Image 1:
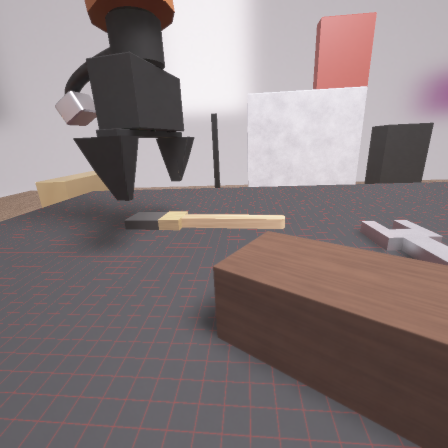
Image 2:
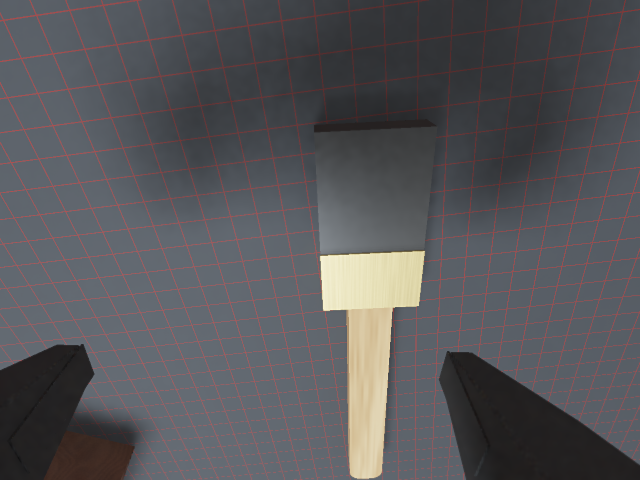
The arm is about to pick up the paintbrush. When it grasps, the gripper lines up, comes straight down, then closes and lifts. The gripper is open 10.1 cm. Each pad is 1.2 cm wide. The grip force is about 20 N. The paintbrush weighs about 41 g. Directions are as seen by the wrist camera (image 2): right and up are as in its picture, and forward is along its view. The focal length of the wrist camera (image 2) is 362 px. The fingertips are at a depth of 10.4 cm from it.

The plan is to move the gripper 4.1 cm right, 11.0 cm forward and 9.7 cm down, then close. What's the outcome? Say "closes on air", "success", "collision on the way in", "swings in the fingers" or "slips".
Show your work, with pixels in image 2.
Open fingertips: (278, 462) and (448, 463)
Their height above the table: 0.5 cm
Way in: clear.
The fingers overlap it by 0.7 cm from their tips.
Width at the pads: 1.7 cm
Once gripped, the pads press on it head-on.
Weight: about 41 g
Center of mass: (368, 315), 11.2 cm horizontally from the middle of where it's gripped
The pads can hold that.
Answer: success

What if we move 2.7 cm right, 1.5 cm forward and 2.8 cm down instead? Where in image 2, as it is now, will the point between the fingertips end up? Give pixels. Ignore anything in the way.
(356, 430)

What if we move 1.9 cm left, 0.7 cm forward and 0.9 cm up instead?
(211, 324)

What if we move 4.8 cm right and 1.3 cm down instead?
(434, 407)

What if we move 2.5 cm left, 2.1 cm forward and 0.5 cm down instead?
(205, 357)
